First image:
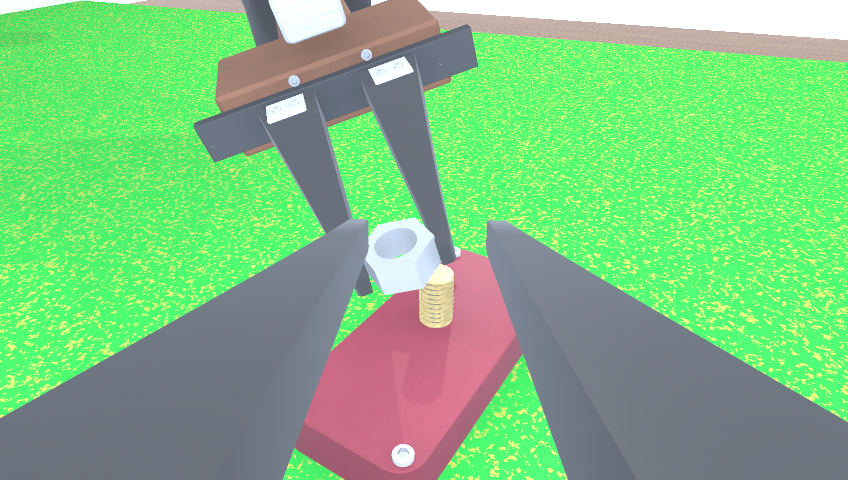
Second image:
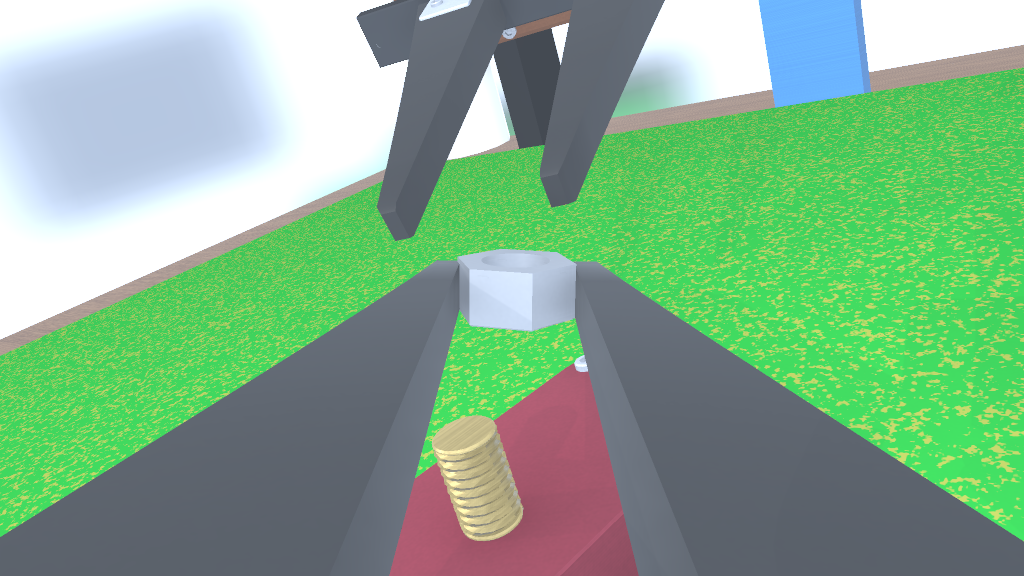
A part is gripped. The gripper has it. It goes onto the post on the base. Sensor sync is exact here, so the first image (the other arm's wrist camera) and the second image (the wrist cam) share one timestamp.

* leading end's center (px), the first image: [405, 268]
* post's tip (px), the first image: [436, 273]
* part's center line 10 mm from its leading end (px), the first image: [395, 243]
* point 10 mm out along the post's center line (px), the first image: [436, 247]
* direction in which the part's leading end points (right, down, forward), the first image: [0.25, 0.73, 0.64]
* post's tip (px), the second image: [462, 432]
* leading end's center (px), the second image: [515, 314]
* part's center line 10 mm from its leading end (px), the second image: [515, 261]
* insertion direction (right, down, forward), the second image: [0.27, 0.91, 0.32]
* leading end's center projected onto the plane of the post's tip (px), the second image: [534, 378]
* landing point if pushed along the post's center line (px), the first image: [406, 304]
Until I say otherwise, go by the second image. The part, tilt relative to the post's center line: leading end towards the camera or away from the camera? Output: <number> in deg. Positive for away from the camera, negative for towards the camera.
-3
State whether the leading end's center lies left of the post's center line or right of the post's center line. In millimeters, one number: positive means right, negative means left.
15
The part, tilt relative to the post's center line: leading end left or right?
left
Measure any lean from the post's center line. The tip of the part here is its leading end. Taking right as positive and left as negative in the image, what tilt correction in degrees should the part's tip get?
17°
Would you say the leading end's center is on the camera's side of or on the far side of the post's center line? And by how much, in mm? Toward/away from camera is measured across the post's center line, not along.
far side, 11 mm
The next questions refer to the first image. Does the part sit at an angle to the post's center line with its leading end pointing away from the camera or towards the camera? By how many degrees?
away, 9 degrees
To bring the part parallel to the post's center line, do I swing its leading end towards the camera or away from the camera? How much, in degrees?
towards, 9 degrees
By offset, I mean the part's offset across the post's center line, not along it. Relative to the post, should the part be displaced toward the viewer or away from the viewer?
Away from the viewer
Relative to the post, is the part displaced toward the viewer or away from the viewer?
Toward the viewer
